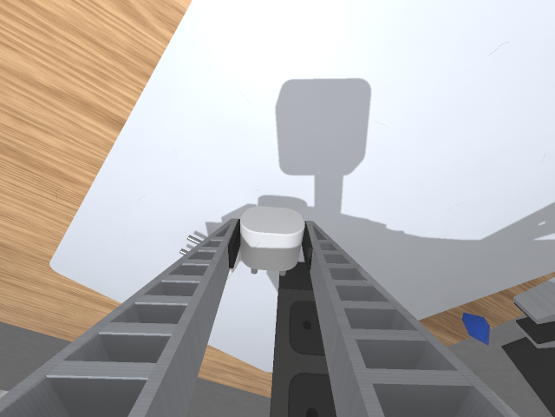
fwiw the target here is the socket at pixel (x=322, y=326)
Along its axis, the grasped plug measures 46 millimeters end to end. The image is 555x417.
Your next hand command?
Tilt the grasped plug's rear end 4° left, pivoting on its tip. Twist it 3° clockwise, as seen from its rear end. Move the grasped plug 38.2 mm right and 20.9 mm to the near side. Then push it straight in.
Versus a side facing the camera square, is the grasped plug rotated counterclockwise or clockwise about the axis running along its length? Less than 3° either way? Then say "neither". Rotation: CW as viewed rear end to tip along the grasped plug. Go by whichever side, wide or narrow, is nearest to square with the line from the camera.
neither
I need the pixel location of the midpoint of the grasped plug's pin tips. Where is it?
(268, 272)
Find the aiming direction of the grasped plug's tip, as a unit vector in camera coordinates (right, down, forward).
[-0.08, 0.82, 0.57]
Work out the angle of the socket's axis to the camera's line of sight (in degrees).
30°
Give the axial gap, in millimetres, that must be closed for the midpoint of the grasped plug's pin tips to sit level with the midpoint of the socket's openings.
16.6 mm
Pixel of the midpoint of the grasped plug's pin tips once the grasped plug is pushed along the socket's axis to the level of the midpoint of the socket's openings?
(268, 288)
